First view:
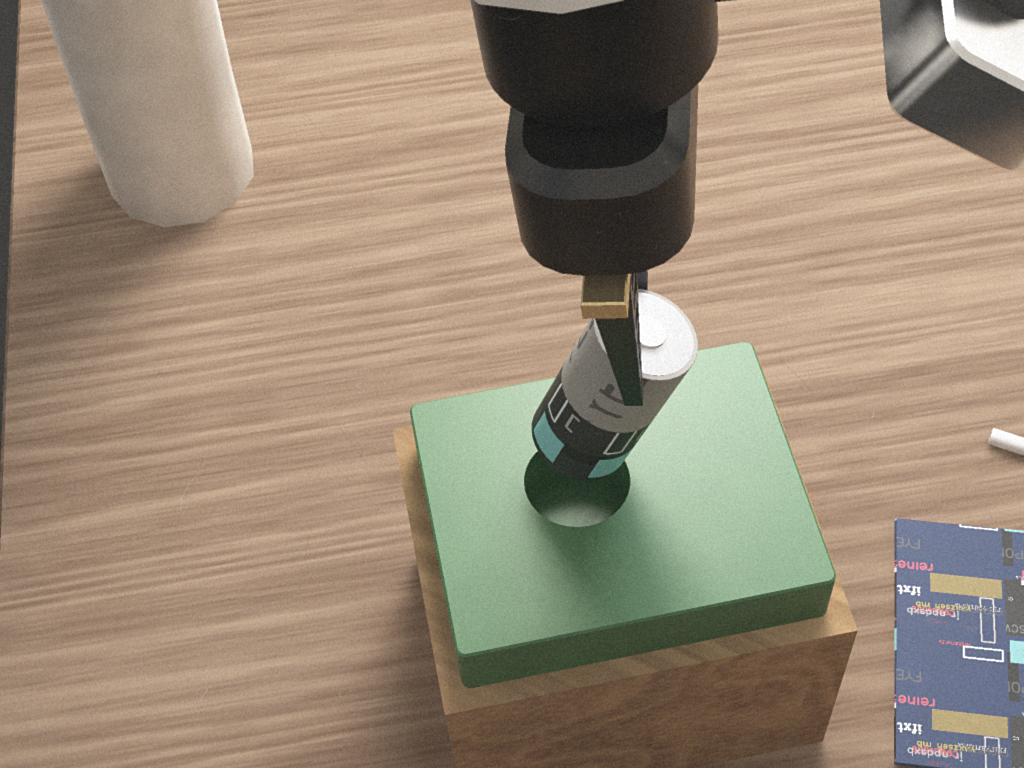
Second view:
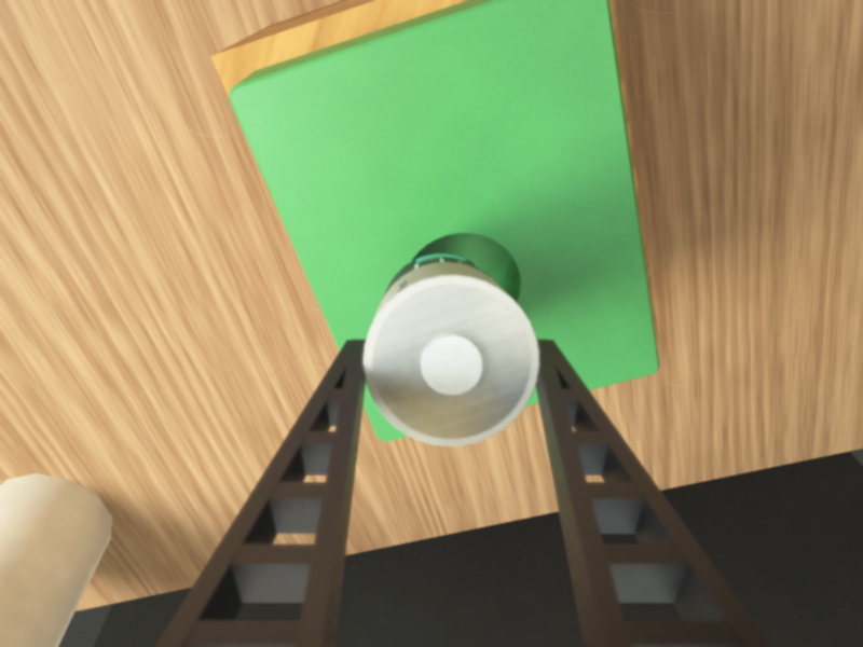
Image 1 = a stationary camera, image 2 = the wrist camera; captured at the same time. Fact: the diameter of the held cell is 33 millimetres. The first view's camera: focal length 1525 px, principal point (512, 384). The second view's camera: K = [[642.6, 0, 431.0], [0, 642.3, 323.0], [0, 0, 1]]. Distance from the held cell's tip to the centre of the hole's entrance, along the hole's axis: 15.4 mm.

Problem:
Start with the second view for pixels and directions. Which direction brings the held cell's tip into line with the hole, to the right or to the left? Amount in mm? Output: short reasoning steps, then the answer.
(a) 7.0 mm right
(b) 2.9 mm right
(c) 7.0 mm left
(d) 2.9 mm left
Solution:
Leading end at (441, 312), hole at (462, 288)
Gap along the axis ≈ 15.4 mm
Pushed straight in, it lands at (438, 287)
Its miss has a component of 23.3 px to the left
Scale that way ≈ 3.32 px/mm
Offset = 23.3 / 3.32 = 7.0 mm
Final answer: a

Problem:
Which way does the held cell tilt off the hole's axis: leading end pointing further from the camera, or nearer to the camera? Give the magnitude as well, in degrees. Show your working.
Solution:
If it were straight, the held cell would be seen about 29° from end-on
It's seen about 9° from end-on
Its back end leans 29 - 9 = 20° nearer to the camera, so its leading end points further from the camera
Final answer: 20° further

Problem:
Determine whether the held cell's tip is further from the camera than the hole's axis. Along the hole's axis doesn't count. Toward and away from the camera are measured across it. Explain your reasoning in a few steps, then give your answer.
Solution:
The second view: leading end at (441, 312), hole at (462, 288)
The first view: leading end at (578, 437), hole at (577, 480)
Let g be the gap along the axis, d the offset away from the second view's camera, and s the offset to the right in the second view
s ≈ -7.0 mm
In the second view it looks 5.7 mm out along the axis: 0.46 g + 0.89 d + 0.04 s = 5.7
In the first view it looks 14.0 mm out along the axis: 0.52 g - 0.04 d - 0.85 s = 14.0
Solving: g = 15.4 mm, d = -1.2 mm
Final answer: No
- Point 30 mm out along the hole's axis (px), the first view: (575, 431)
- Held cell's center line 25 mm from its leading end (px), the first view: (605, 397)
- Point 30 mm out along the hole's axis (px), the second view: (470, 339)
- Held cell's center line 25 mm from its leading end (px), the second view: (444, 328)
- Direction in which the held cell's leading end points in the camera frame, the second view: [-0.02, -0.17, 0.98]
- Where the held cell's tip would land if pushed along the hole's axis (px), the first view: (579, 462)
